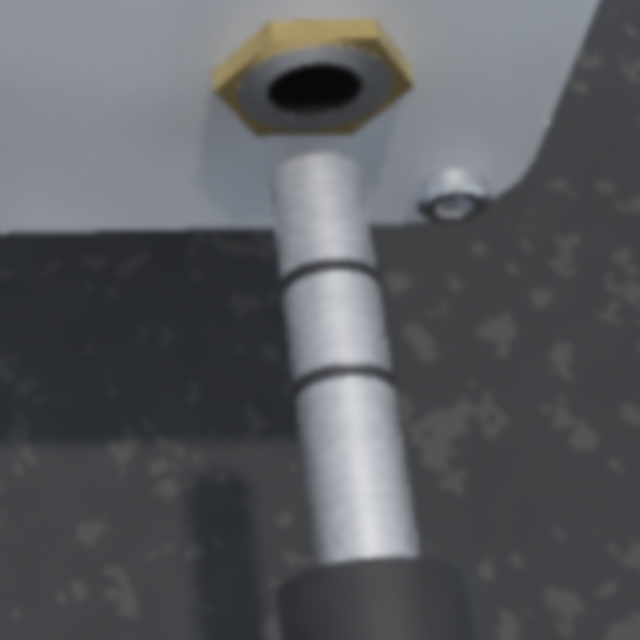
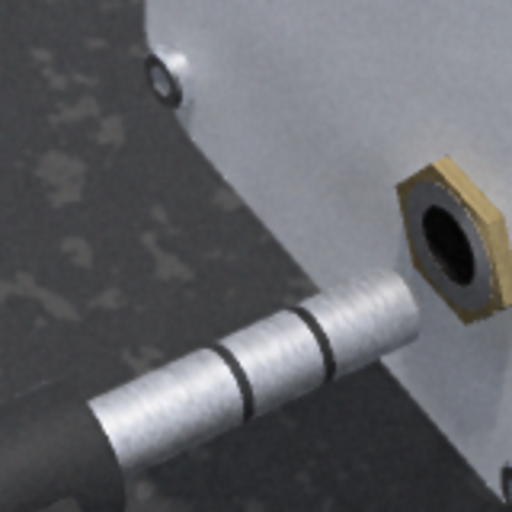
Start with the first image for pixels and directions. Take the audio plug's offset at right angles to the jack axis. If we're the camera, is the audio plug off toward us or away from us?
away from us
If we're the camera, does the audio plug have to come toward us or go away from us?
toward us
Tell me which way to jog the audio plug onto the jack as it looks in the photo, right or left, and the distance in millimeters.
Right, 0.7 millimeters
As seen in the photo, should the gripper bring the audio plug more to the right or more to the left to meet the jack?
It should bring it more to the right.
